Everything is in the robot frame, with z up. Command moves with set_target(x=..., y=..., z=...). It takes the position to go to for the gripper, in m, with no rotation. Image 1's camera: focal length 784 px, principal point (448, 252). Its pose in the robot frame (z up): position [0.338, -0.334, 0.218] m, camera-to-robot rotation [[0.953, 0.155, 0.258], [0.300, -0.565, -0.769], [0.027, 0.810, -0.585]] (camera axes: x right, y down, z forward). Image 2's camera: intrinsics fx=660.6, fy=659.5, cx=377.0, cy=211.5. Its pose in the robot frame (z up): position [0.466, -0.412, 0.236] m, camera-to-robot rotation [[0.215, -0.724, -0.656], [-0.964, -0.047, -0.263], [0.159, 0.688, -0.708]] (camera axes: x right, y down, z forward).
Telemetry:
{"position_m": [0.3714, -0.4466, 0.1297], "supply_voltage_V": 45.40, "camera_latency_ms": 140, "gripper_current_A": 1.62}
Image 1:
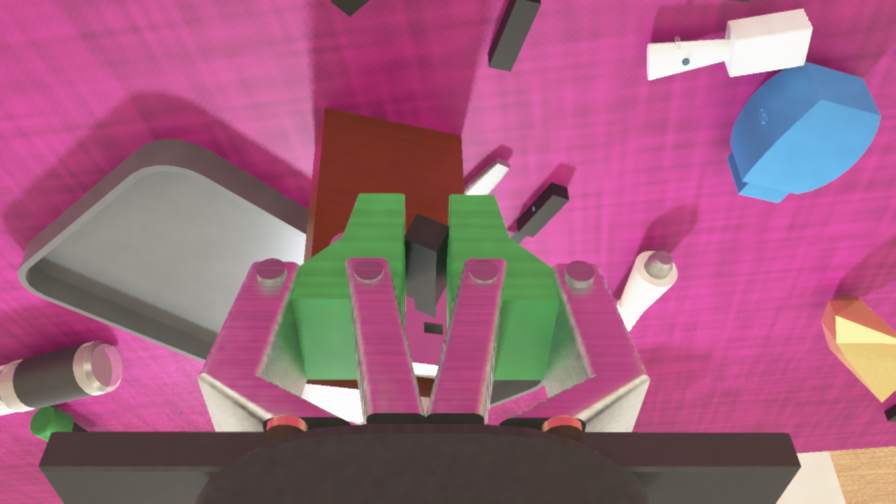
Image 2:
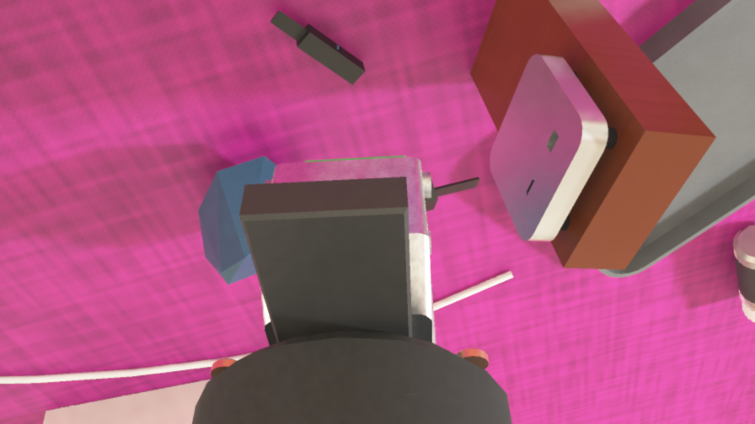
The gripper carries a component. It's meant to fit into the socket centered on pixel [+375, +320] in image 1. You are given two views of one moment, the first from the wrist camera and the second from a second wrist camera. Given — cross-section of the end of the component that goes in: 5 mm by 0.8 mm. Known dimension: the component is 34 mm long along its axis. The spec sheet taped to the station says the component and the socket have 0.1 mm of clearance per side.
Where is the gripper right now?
[0.3714, -0.4466, 0.1297]

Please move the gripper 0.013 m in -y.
set_target(x=0.3714, y=-0.4596, z=0.1297)

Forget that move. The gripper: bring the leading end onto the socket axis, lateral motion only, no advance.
set_target(x=0.3644, y=-0.4466, z=0.1220)
